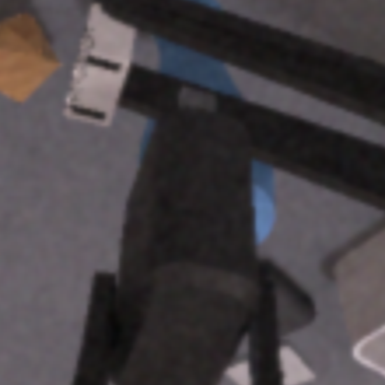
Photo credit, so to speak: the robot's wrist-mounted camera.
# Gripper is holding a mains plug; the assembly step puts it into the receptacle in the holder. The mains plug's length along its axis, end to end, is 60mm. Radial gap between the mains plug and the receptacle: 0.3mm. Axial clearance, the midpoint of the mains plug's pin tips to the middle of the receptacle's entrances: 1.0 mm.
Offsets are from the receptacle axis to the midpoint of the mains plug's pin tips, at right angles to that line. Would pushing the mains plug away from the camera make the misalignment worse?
Yes
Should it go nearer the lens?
Yes
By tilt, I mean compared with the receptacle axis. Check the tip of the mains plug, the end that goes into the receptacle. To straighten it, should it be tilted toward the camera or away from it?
Toward the camera
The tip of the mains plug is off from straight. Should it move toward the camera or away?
toward
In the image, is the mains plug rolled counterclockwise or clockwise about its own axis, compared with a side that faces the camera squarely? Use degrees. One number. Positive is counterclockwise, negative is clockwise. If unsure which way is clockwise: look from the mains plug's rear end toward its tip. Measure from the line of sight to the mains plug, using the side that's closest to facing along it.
-16
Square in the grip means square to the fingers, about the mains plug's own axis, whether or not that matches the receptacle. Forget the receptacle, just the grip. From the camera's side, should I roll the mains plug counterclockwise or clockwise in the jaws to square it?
counterclockwise
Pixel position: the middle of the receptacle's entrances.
(95, 88)
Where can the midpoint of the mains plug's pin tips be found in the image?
(187, 119)
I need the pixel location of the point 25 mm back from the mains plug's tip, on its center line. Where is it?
(184, 197)
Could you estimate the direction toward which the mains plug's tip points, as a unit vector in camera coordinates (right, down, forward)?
[0.01, -0.58, 0.82]
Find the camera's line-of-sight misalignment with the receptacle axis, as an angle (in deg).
39
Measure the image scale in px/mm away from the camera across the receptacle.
4.0
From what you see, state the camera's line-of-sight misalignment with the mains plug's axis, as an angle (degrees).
33
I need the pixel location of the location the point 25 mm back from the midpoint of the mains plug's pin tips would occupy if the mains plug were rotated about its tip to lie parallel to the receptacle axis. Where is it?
(180, 211)
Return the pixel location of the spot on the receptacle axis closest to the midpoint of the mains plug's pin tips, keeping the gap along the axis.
(95, 92)
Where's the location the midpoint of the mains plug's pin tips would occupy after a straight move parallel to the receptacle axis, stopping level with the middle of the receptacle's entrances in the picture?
(187, 115)
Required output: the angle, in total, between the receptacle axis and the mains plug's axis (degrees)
7
